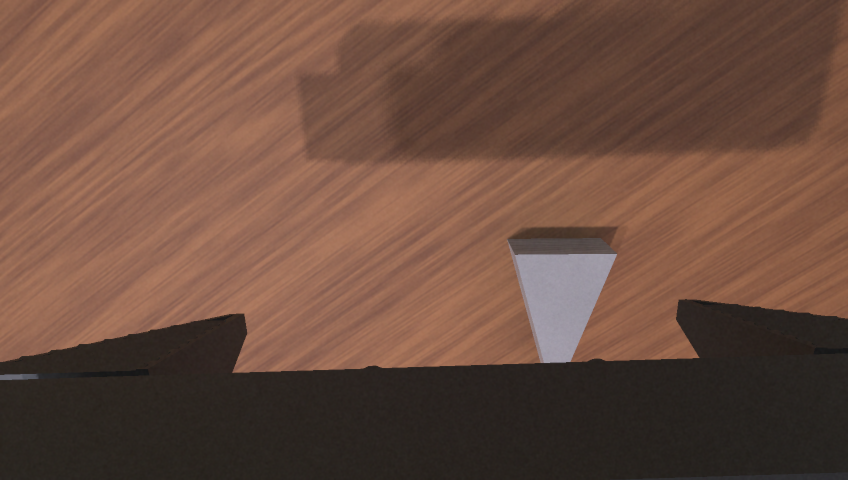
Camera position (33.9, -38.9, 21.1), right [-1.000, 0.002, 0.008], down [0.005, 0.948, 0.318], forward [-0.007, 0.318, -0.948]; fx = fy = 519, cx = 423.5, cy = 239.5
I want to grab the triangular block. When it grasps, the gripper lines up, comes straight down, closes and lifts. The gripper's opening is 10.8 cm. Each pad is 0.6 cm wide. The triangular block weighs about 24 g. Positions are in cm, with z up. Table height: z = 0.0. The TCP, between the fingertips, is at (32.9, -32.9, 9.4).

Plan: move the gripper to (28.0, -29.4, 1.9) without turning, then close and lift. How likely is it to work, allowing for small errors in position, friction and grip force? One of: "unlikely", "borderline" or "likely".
borderline
